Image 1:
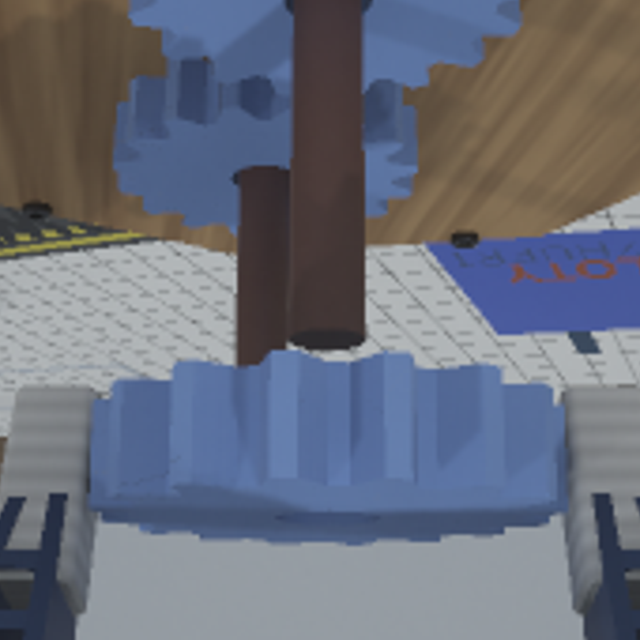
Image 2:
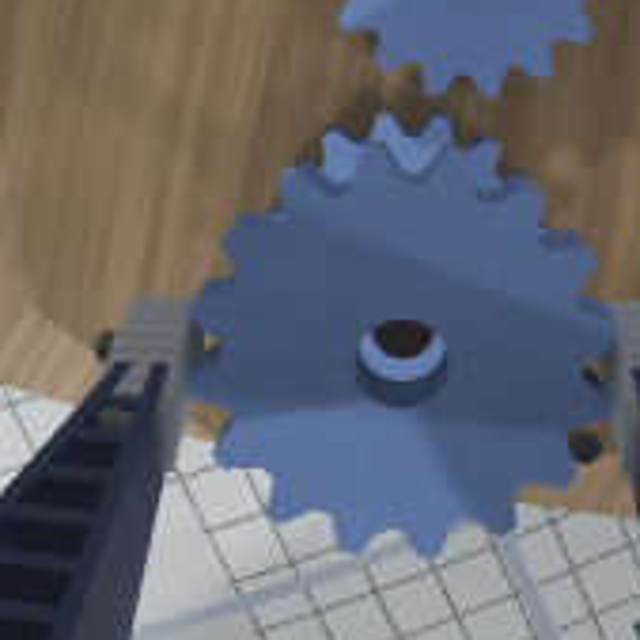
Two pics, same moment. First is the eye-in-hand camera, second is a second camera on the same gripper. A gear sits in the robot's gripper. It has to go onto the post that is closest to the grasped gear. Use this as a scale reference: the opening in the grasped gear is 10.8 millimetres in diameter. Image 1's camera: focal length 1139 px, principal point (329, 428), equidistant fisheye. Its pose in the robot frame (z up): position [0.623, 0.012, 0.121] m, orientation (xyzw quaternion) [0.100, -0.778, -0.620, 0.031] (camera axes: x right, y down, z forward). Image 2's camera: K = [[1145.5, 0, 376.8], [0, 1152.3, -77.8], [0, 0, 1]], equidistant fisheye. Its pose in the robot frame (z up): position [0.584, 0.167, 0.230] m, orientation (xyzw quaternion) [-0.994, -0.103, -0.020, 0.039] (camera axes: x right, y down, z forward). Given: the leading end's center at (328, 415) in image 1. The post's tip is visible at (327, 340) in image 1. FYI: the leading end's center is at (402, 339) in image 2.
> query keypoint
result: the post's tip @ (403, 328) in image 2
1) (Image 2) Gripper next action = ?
It's lined up and straight, so slide it straight on.
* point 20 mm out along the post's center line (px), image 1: (327, 524)
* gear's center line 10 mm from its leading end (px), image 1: (328, 507)
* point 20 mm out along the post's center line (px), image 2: (402, 373)
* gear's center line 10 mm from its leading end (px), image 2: (401, 362)
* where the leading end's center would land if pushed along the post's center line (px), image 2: (402, 322)
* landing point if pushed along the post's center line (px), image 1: (328, 342)
